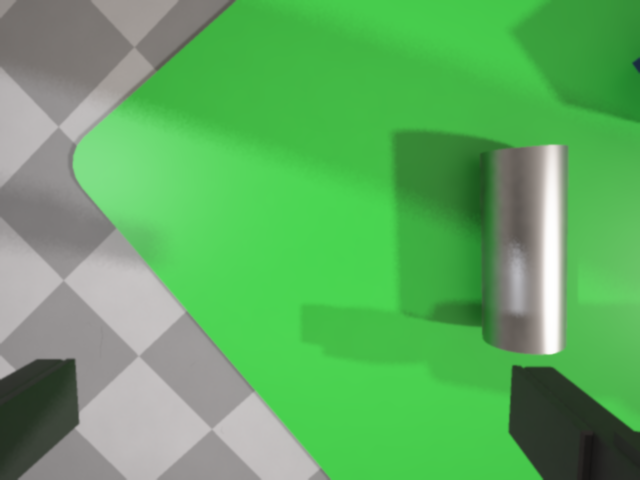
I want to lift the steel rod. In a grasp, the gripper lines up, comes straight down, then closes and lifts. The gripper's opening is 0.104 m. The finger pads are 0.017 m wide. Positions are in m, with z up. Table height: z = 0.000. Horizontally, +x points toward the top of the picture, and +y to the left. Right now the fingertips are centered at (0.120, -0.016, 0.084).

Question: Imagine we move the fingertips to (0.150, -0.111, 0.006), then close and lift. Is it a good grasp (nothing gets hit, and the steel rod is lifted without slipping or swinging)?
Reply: Yes

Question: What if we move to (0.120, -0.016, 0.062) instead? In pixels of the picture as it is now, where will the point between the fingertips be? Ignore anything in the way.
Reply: (298, 358)

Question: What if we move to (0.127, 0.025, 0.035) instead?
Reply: (190, 307)

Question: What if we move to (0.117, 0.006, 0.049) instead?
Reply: (234, 350)

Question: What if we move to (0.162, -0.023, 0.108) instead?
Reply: (315, 226)

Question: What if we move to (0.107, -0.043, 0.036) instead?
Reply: (380, 365)

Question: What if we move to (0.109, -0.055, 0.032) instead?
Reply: (411, 354)

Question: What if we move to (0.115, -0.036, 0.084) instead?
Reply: (373, 415)
